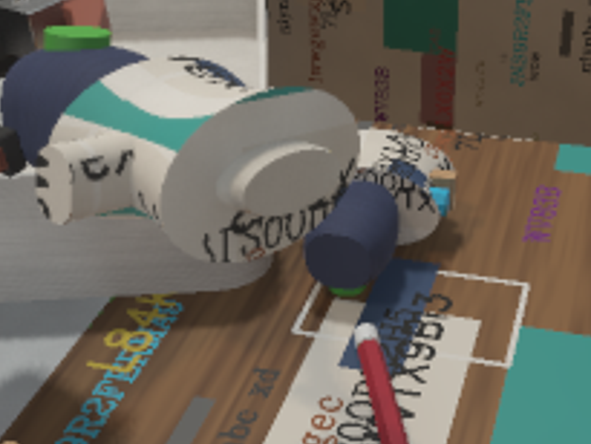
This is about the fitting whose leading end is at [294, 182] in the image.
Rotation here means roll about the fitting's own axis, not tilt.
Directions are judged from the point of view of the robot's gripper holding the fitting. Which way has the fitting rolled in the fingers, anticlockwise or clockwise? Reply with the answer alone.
Anticlockwise
